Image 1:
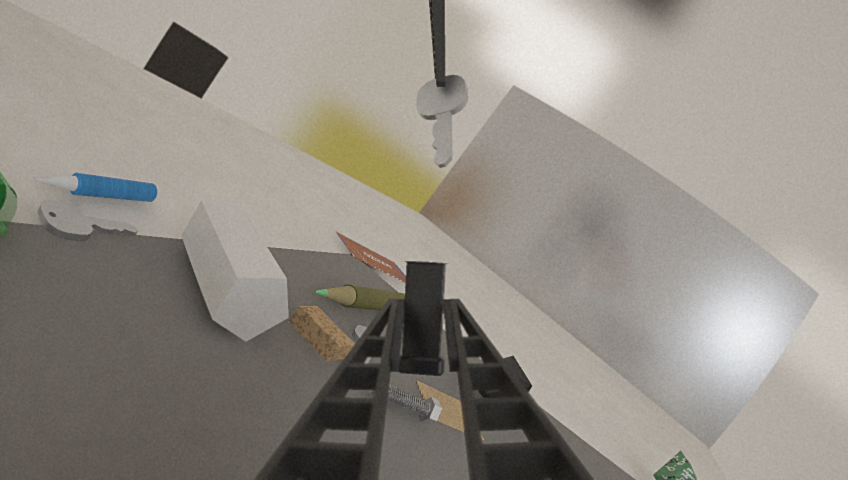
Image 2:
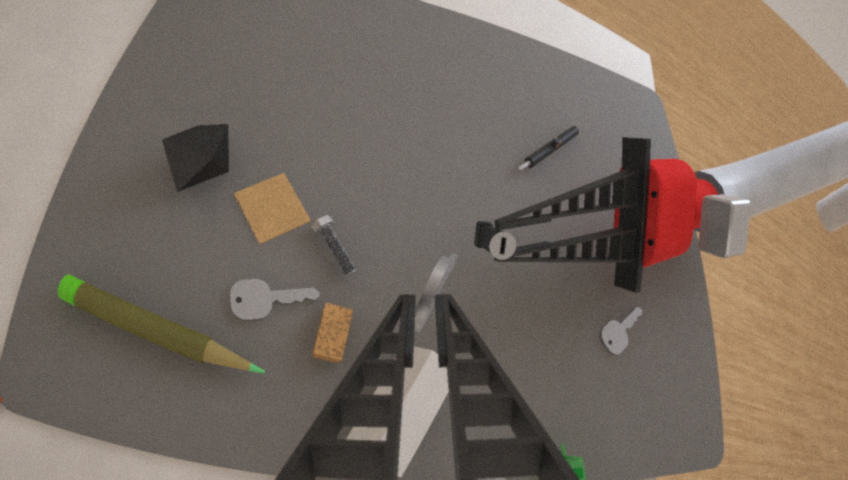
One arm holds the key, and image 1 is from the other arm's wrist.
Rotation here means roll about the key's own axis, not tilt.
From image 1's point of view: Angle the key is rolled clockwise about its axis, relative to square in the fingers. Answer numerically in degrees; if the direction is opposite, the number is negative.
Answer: -22
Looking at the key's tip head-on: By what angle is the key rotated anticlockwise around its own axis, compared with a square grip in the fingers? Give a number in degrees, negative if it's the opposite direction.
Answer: 22
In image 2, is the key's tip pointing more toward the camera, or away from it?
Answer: Away
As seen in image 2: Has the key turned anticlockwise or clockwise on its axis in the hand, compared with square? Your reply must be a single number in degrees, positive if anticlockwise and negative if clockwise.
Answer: -22
